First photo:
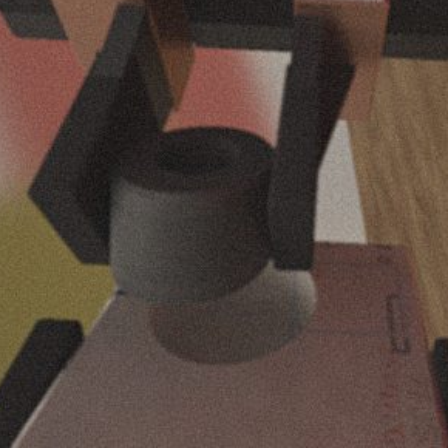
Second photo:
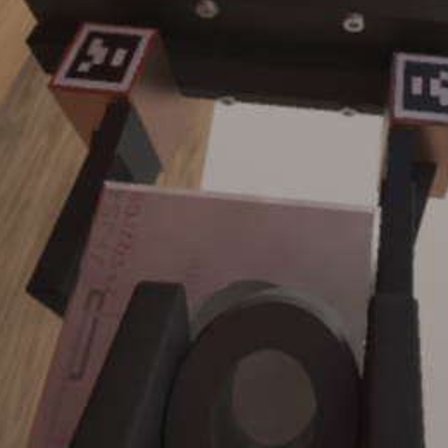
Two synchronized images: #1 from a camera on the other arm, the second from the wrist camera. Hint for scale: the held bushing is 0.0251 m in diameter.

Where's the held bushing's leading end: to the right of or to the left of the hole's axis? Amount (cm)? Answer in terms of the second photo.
right, 0.7 cm
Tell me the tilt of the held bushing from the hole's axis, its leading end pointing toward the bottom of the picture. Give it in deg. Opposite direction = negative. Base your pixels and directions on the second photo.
0.6
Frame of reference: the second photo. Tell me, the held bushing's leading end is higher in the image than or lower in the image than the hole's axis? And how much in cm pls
0.0 cm
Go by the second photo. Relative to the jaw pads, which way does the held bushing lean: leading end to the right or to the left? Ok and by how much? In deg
left, 0.5 deg
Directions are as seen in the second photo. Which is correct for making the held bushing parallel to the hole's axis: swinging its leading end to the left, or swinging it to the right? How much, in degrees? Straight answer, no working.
right, 0.6 deg
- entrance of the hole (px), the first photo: [235, 296]
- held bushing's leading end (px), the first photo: [196, 248]
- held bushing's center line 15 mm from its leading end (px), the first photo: [198, 160]
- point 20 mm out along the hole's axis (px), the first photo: [240, 181]
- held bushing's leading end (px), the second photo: [276, 387]
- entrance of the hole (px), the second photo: [241, 377]
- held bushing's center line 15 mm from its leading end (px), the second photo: [264, 413]
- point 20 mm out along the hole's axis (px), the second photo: [215, 411]
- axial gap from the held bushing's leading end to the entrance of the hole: 0.9 cm
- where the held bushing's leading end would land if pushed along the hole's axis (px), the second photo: [282, 374]
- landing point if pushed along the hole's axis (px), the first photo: [194, 297]
